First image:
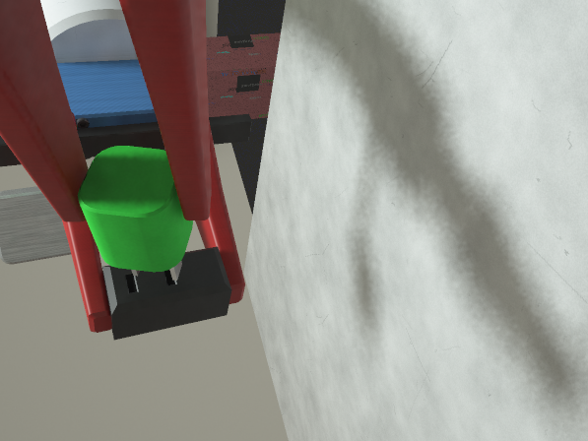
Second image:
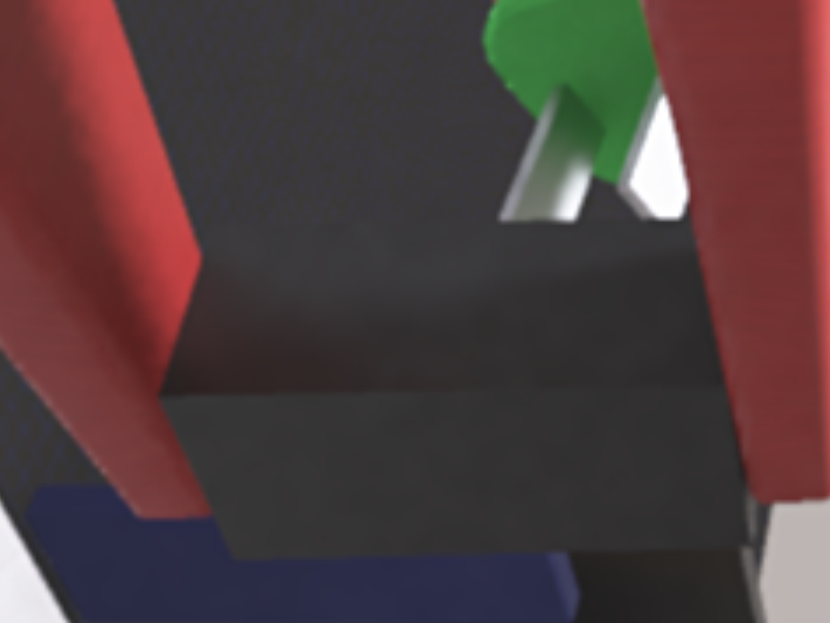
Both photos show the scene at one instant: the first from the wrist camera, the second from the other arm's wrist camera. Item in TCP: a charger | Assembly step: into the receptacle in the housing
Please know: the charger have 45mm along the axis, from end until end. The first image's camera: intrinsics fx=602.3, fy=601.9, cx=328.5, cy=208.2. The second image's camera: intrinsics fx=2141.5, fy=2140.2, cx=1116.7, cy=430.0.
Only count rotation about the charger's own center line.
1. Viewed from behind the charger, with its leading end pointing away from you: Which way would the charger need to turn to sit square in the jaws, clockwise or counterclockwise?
counterclockwise
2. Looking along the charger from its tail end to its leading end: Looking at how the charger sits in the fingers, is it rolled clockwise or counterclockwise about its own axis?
clockwise
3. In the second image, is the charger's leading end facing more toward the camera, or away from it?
toward
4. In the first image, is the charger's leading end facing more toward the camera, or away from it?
away
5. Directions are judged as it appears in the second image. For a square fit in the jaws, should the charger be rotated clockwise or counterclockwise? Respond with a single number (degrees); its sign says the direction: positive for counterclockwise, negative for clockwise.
-9
